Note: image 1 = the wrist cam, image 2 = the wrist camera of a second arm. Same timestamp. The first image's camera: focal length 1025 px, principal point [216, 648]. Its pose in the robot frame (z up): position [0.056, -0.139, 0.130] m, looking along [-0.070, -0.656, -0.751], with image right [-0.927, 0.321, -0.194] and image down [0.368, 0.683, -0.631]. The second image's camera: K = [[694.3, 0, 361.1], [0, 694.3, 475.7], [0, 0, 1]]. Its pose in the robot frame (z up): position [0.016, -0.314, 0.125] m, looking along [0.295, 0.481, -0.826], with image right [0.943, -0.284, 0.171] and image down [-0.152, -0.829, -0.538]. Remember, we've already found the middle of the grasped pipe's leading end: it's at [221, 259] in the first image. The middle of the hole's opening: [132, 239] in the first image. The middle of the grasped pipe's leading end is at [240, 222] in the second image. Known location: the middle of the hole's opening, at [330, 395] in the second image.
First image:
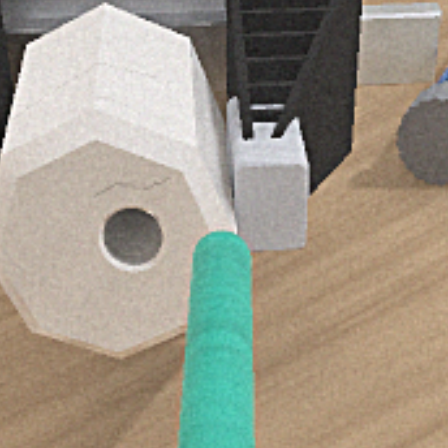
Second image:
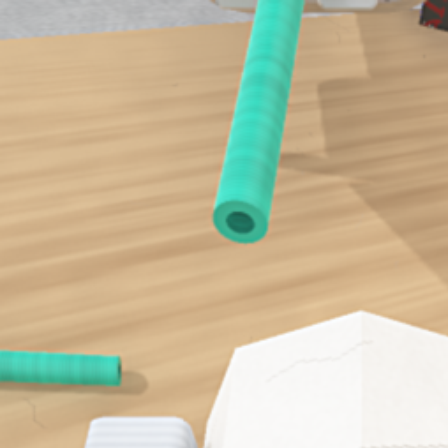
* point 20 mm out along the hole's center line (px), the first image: [130, 319]
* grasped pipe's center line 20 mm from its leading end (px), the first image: [219, 344]
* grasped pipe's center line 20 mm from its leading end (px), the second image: [260, 114]
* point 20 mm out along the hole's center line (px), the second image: [334, 271]
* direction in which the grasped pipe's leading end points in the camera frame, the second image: [-0.05, 0.89, -0.46]
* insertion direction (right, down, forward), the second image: [0.00, 0.85, -0.52]
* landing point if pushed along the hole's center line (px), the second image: [222, 351]
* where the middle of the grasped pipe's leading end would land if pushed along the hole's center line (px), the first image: [214, 181]

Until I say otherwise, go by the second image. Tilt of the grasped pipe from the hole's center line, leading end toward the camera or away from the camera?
away

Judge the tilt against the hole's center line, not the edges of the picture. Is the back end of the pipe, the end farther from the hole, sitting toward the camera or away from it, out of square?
Toward the camera

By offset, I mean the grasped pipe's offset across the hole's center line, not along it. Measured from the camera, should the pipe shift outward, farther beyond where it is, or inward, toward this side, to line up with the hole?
Outward

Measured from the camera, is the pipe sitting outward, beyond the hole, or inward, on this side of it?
Inward

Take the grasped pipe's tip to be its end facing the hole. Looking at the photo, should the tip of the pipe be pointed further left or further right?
It should be pointed further right.

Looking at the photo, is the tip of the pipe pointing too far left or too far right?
It's pointing too far left.

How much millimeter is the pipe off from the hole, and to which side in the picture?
11.9 mm to the left

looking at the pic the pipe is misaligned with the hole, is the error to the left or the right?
to the left

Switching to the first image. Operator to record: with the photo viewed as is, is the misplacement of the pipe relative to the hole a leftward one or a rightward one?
Rightward

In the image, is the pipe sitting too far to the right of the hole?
Yes

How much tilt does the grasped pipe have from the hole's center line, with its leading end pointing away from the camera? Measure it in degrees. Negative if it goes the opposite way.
4

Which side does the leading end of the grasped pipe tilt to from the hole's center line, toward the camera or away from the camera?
away
